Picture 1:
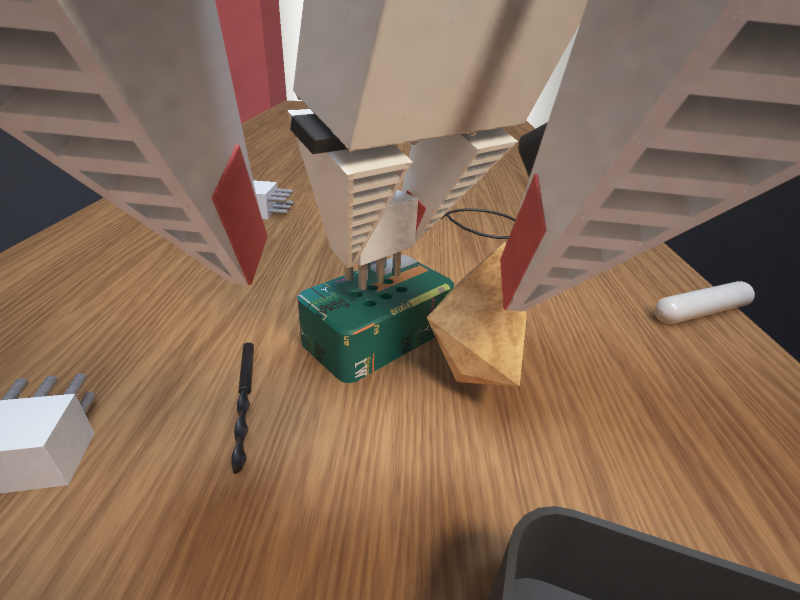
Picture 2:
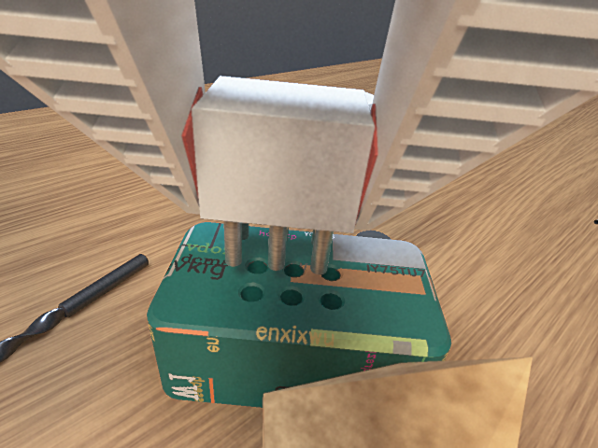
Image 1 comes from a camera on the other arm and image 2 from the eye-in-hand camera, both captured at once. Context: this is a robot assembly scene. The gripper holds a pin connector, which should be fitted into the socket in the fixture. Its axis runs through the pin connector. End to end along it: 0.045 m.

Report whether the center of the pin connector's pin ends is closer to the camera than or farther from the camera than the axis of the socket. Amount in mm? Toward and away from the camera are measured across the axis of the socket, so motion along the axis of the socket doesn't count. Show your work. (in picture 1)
Picture 1: tip at (372, 276), socket at (379, 291)
Picture 2: tip at (278, 251), socket at (292, 281)
Let g be the gap along the axis, d the offset away from picture 1's camera, and s the offset to the right in picture 1
s ≈ -3.8 mm
In picture 1 it looks 8.1 mm out along the axis: 0.85 g + 0.53 d = 8.1
In picture 2 it looks -5.2 mm across the axis (right is positive): 0.65 d + 0.76 s = -5.2
Solving: g = 11.7 mm, d = -3.6 mm
Final answer: 3.6 mm closer
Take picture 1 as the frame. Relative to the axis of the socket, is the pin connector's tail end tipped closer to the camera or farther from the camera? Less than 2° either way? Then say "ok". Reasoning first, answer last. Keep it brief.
If it were straight, the pin connector would be seen about 60° from end-on
It's seen about 60° from end-on
Its tail end leans 60 - 60 = 0°
Final answer: ok
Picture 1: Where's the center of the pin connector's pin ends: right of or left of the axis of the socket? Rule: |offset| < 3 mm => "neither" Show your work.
Tip at (372, 276), socket at (379, 291)
Gap along the axis ≈ 11.8 mm
Pushed straight in, it lands at (372, 294)
Its miss has a component of 6.5 px left
Scale that way ≈ 1.73 px/mm
Offset = 6.5 / 1.73 = 3.8 mm
Final answer: left
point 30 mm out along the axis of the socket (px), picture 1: (380, 244)
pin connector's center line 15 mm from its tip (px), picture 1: (373, 252)
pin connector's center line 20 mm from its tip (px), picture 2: (282, 192)
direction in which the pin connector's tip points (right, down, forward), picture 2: [-0.08, 0.82, 0.57]
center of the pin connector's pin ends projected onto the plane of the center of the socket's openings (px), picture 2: (276, 280)
